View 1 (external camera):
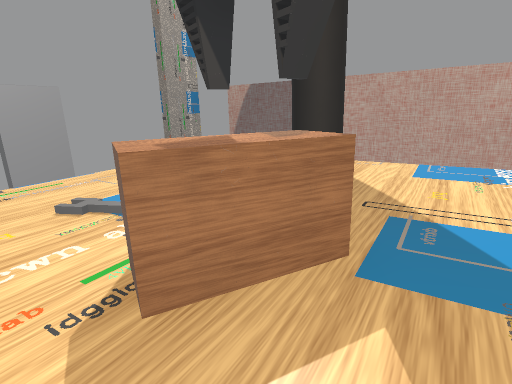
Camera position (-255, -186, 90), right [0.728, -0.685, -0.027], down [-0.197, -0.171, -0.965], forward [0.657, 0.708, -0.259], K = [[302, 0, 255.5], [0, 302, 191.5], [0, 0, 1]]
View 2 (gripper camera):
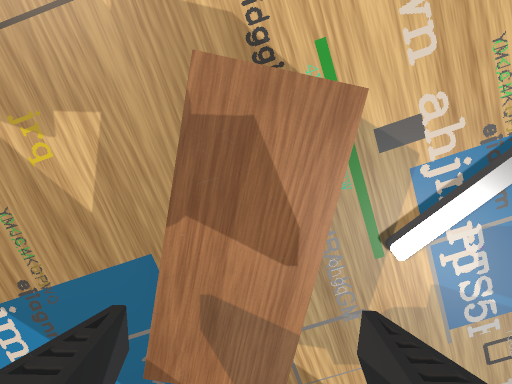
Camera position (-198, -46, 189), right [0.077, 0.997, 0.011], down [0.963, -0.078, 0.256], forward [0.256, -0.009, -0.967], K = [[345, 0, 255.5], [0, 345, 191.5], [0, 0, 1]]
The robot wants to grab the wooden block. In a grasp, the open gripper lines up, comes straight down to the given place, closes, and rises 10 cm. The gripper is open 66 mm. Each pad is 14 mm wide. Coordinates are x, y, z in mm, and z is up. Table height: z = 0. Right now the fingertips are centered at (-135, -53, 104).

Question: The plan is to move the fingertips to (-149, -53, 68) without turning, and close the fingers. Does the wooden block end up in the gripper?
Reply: Yes

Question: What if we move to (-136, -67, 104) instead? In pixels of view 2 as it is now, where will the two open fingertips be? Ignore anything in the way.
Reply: (77, 326) and (310, 330)

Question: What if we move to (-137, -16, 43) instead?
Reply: (256, 231) and (401, 235)

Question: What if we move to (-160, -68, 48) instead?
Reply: (130, 194) and (286, 198)

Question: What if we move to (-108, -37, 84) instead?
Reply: (206, 352) and (390, 356)

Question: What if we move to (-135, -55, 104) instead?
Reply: (123, 328) and (355, 332)

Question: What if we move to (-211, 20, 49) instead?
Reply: (337, 46) and (509, 53)

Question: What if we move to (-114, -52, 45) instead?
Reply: (183, 285) and (325, 288)

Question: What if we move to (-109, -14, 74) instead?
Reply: (269, 326) and (438, 330)
